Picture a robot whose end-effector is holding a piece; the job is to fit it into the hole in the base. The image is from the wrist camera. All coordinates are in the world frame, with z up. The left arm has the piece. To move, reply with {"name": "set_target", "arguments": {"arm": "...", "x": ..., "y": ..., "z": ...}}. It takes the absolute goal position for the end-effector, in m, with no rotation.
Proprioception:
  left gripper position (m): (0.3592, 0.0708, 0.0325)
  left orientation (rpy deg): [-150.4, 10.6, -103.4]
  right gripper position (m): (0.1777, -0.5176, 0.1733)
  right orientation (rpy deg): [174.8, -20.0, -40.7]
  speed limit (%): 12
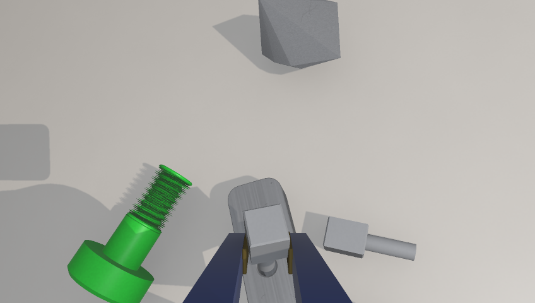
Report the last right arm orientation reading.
[174.8, -20.0, -40.7]
